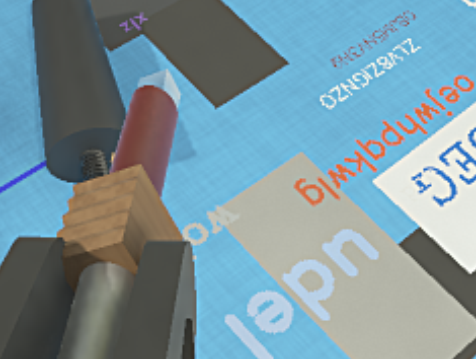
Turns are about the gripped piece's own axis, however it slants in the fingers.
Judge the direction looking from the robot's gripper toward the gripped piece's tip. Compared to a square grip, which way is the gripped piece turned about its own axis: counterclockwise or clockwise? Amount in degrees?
Counterclockwise, 21°
